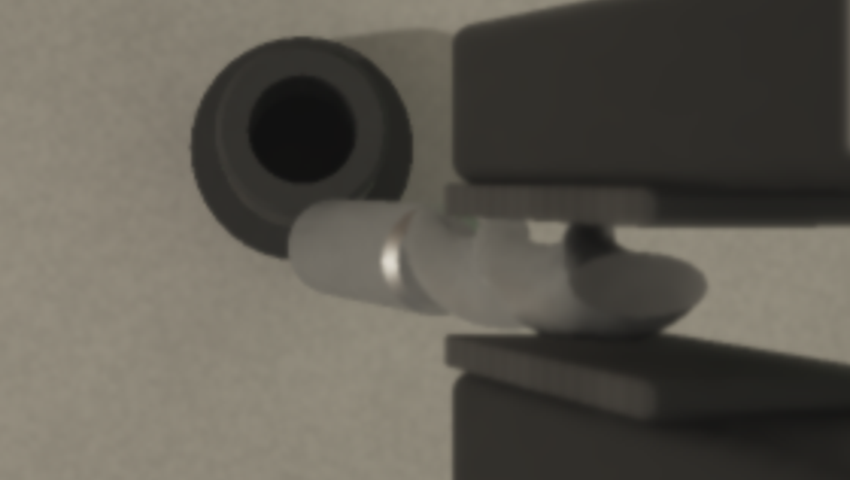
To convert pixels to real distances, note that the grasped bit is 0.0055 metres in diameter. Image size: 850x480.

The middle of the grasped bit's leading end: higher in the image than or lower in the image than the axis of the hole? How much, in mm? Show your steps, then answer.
Lower end at (333, 247), hole at (302, 129)
Gap along the axis ≈ 6.9 mm
Pushed straight in, it lands at (332, 251)
Its miss has a component of 121.6 px down in the image
Scale that way ≈ 16.77 px/mm
Offset = 121.6 / 16.77 = 7.3 mm
Final answer: 7.3 mm lower
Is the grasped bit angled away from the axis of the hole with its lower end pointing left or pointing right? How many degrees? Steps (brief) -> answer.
Lower end at (333, 247)
50 mm back along its center line: (572, 276)
If it were straight, that would be at (349, 203)
The difference has a component of 223.5 px right
At about 24.58 px/mm, that's 223.5 / 24.58 = 9.1 mm
Its top leans asin(9.1 / 50) = 10° that way, so its lower end points left
Final answer: 10 degrees left
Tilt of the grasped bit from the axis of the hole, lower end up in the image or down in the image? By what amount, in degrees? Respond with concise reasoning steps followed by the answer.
Lower end at (333, 247)
50 mm back along its center line: (572, 276)
If it were straight, that would be at (349, 203)
The difference has a component of 71.2 px down in the image
At about 24.62 px/mm, that's 71.2 / 24.62 = 2.9 mm
Its top leans asin(2.9 / 50) = 3° that way, so its lower end points up in the image
Final answer: 3 degrees up
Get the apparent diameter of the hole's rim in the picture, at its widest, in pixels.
109
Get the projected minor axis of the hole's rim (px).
108
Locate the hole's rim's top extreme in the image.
(302, 75)
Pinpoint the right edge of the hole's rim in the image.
(357, 129)
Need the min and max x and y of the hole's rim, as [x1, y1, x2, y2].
[248, 75, 356, 183]
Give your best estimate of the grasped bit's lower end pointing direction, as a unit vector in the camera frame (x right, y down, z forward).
[-0.22, 0.00, 0.98]
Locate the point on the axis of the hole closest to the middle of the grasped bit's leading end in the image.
(302, 120)
